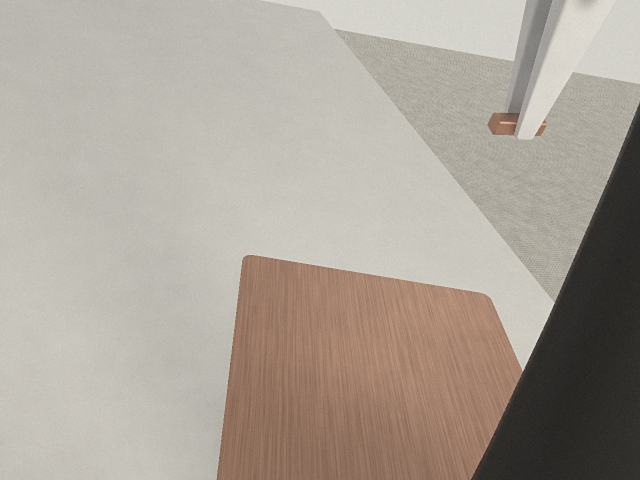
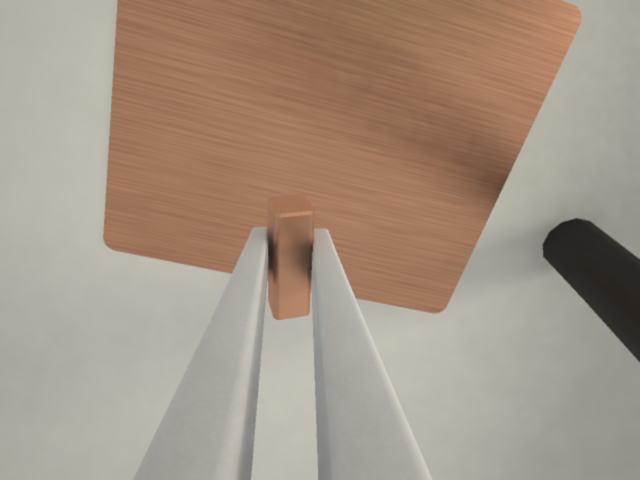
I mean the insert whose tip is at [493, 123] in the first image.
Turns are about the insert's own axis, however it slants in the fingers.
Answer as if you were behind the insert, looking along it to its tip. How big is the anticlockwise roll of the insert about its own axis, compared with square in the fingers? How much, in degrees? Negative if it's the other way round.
+14
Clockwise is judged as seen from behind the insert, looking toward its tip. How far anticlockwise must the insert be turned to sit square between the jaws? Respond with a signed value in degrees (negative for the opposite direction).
-14
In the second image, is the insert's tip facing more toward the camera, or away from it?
away
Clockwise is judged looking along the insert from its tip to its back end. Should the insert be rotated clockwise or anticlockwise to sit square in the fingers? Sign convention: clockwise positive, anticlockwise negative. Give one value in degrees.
-14
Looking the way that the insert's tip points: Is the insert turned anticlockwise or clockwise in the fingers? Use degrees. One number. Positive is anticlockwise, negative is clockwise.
+14
